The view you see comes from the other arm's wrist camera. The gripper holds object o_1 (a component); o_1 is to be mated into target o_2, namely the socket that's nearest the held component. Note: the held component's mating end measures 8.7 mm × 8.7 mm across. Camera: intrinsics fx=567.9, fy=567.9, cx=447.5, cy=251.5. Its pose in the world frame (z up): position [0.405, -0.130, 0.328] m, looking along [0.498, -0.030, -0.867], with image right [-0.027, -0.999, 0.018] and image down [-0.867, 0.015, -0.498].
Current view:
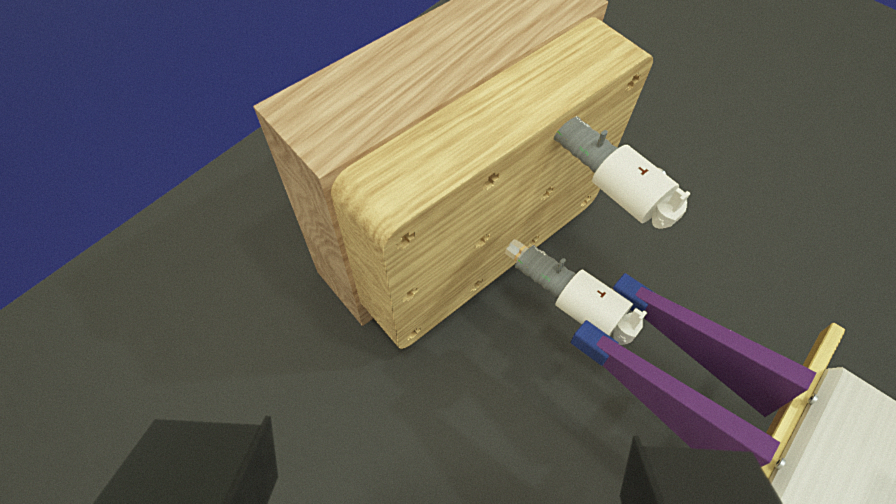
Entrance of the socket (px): [482, 241]
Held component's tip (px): [510, 246]
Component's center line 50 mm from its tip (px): [595, 305]
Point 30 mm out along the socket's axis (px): [524, 281]
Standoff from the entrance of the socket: 11.4 mm
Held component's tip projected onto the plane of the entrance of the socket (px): [494, 231]
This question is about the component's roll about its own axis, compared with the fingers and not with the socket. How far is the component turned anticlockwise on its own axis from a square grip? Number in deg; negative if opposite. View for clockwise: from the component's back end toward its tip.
-7.3
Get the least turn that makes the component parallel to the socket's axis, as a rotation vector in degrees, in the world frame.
[1, -1, -9]
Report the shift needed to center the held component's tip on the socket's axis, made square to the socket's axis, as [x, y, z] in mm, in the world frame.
[-5.0, 6.3, -0.9]
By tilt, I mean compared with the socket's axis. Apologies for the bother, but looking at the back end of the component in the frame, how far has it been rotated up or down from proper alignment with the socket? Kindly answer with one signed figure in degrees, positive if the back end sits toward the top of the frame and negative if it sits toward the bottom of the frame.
+8.6°
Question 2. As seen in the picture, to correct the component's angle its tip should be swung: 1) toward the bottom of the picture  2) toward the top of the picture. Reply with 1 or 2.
2
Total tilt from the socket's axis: 8.8°
